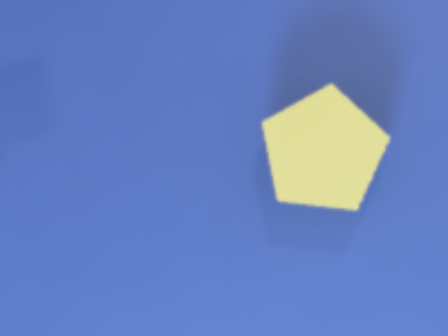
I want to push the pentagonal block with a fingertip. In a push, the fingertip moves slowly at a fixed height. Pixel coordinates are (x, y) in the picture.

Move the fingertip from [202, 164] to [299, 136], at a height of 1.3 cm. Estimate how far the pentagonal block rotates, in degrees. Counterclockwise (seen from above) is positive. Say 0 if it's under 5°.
-27
